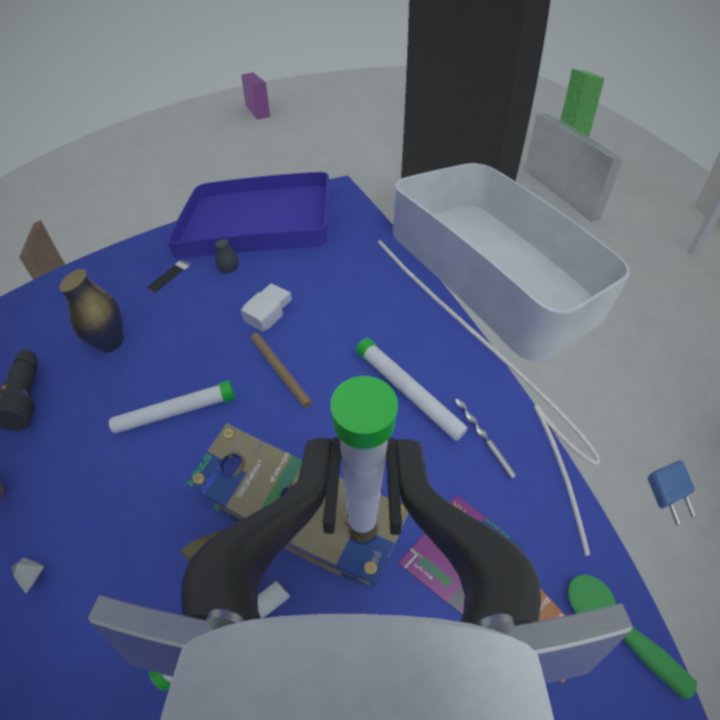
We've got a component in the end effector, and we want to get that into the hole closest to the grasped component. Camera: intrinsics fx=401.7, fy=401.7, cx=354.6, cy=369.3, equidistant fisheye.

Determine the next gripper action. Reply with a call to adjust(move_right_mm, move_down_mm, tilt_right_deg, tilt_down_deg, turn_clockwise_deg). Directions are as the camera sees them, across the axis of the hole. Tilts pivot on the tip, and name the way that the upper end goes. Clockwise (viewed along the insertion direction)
adjust(0.0, -0.1, 0, 0, 0)
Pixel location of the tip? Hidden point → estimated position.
(362, 519)
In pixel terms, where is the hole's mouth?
(362, 528)
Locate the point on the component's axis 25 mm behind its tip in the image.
(362, 504)
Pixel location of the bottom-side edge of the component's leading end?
(362, 531)
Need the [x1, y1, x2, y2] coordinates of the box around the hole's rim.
[348, 515, 376, 541]
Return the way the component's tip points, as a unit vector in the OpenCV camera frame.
[0.01, 0.59, 0.81]
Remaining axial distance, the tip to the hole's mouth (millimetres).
Hard to tell from nearly end-on: roughly 0 to 21 mm. A side view would settle it.
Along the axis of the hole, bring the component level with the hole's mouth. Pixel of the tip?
(362, 528)
